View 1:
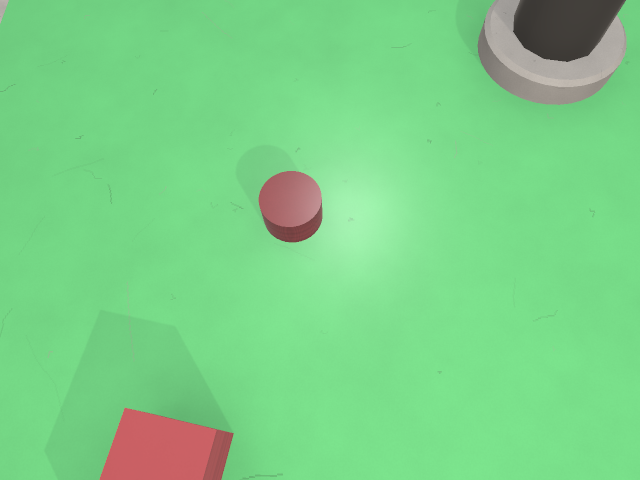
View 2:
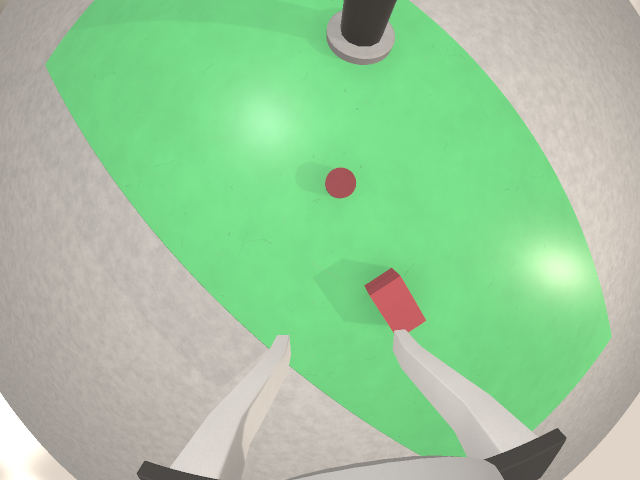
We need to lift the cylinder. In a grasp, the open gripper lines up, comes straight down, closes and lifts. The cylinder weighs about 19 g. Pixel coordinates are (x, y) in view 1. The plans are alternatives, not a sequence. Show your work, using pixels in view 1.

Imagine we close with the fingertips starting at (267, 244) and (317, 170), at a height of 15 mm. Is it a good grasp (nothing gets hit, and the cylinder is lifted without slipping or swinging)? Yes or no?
Way in: clear.
The fingers overlap it by 6 mm from their tips.
Width at the pads: 34 mm
Once gripped, the pads press on it head-on.
Weight: about 19 g
Center of mass: (291, 207), 2 mm horizontally from the middle of where it's gripped
The pads can hold that.
Answer: Yes

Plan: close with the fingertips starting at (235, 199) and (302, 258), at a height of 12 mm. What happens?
Way in: clear.
The fingers overlap it by 10 mm from their tips.
They only catch its edge, so the first finger pushes it aside.
Answer: A finger catches its edge, and pushes it aside.

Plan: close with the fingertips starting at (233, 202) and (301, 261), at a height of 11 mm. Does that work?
Way in: clear.
The fingers overlap it by 11 mm from their tips.
They meet a corner or a slope.
That's too steep for friction to hold.
Answer: No.

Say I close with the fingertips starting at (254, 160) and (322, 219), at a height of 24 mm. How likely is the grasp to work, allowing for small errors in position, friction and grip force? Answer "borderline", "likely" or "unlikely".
Way in: clear.
Between the pads: nothing. They close 2 mm short of it.
Answer: unlikely

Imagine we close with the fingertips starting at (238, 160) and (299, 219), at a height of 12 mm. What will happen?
Way in: a finger hits the cylinder at (290, 219).
Answer: A finger hits the cylinder on the way in.

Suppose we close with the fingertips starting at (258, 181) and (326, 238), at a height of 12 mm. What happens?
Way in: clear.
The fingers overlap it by 10 mm from their tips.
Width at the pads: 34 mm
Once gripped, the pads press on it head-on.
Weight: about 19 g
Center of mass: (291, 207), 1 mm horizontally from the middle of where it's gripped
The pads can hold that.
Answer: It's held firmly, and lifts cleanly.
